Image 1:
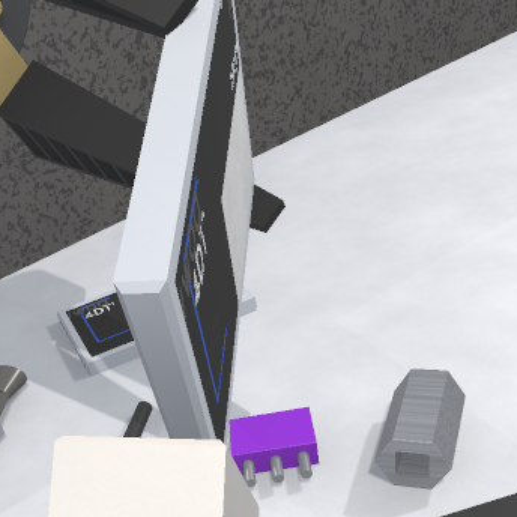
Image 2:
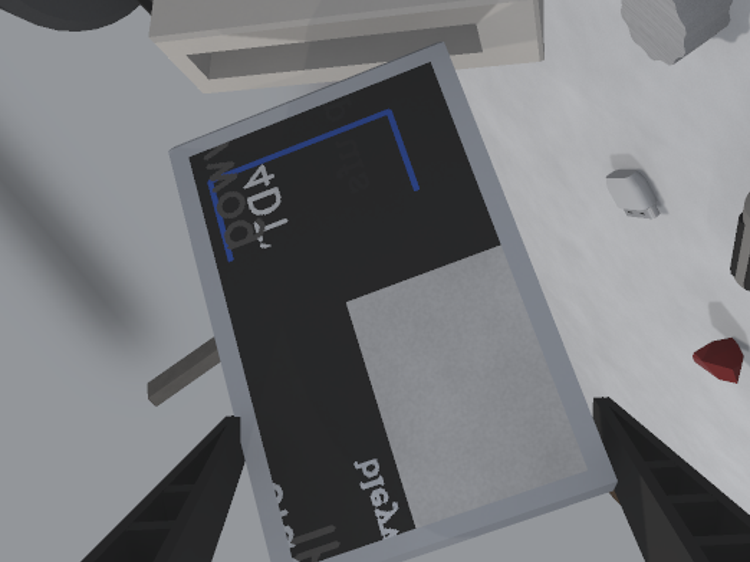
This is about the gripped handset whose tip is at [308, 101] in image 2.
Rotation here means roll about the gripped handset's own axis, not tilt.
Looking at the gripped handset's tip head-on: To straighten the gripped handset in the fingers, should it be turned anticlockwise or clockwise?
anticlockwise
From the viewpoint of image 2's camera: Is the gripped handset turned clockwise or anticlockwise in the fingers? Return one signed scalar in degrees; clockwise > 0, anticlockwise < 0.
-9
